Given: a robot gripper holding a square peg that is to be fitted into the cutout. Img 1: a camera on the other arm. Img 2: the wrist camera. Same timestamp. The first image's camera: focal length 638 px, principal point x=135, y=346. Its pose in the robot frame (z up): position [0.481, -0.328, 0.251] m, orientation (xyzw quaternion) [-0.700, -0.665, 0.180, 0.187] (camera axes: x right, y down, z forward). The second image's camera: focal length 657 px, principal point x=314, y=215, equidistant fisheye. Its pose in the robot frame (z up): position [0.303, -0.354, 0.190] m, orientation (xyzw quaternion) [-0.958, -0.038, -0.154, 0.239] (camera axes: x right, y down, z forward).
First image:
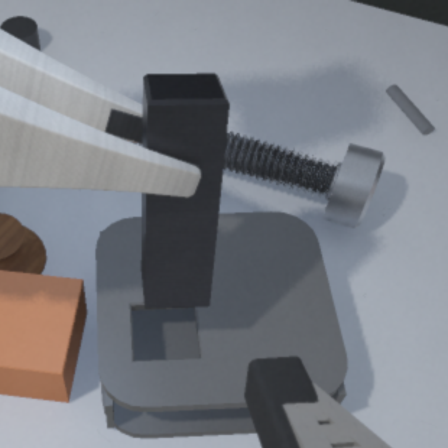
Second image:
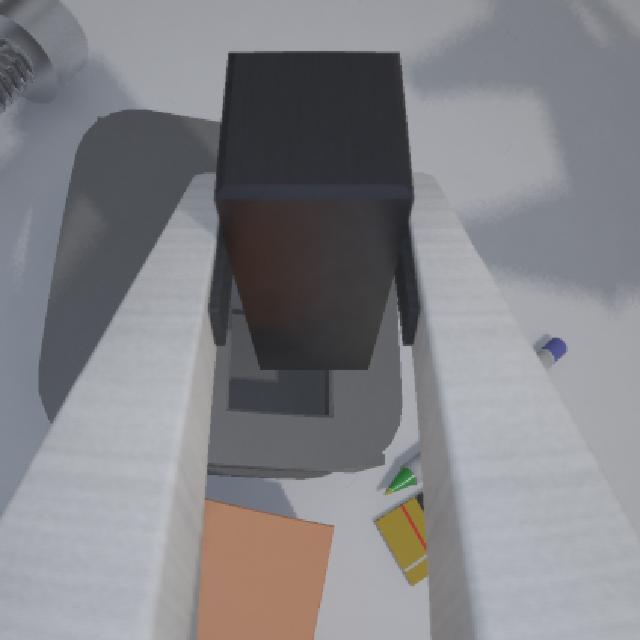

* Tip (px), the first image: x=174, y=290
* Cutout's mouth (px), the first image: x=165, y=330
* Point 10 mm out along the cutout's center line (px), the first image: x=166, y=316
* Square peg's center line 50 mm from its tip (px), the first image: x=180, y=162
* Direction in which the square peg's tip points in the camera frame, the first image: [0.00, 0.75, 0.66]
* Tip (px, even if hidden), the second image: x=314, y=321
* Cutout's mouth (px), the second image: x=281, y=361
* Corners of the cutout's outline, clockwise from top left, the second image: x=233, y=308, x=329, y=318, x=330, y=414, x=229, y=407
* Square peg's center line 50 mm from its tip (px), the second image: x=314, y=209
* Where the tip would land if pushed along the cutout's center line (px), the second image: x=281, y=353
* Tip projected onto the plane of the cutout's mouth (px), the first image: x=170, y=329
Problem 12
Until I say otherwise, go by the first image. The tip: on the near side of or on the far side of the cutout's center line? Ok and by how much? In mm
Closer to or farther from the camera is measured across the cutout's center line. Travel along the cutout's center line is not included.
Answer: 0 mm
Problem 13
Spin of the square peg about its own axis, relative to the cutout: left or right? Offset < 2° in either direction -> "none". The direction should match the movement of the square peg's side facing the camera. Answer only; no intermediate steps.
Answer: none
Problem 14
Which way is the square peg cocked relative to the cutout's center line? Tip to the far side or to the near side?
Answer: Near side
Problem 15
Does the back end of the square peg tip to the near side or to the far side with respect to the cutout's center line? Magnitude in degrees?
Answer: Far side, 18°
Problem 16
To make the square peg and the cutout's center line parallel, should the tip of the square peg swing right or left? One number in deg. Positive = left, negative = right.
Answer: 1
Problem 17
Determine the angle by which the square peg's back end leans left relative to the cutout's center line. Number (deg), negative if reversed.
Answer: 1
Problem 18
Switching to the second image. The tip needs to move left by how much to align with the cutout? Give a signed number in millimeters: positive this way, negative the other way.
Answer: 0
